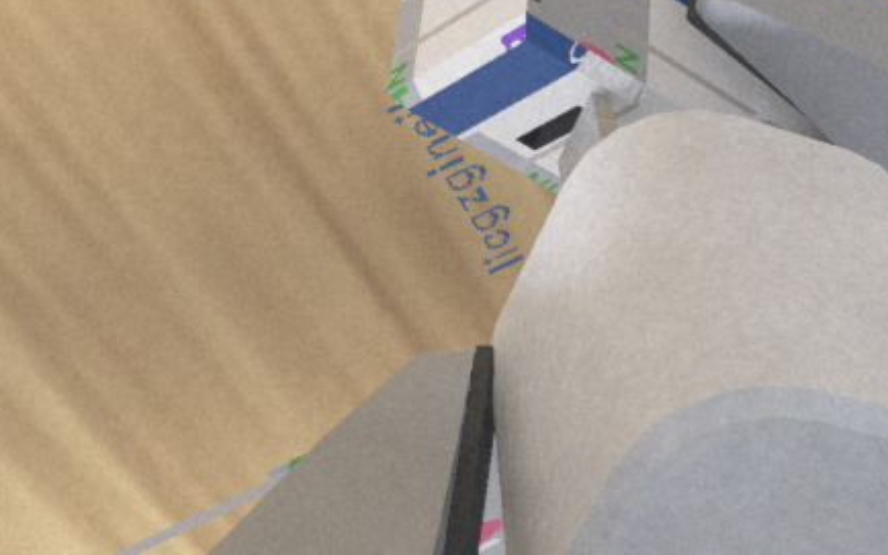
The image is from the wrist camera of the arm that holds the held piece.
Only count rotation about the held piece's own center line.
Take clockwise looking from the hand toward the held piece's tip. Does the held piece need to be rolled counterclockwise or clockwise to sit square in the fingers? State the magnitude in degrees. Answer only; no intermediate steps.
Counterclockwise, 25°
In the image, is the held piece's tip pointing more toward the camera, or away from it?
Away
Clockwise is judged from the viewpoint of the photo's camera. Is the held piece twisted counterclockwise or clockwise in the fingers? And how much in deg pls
Clockwise, 25°
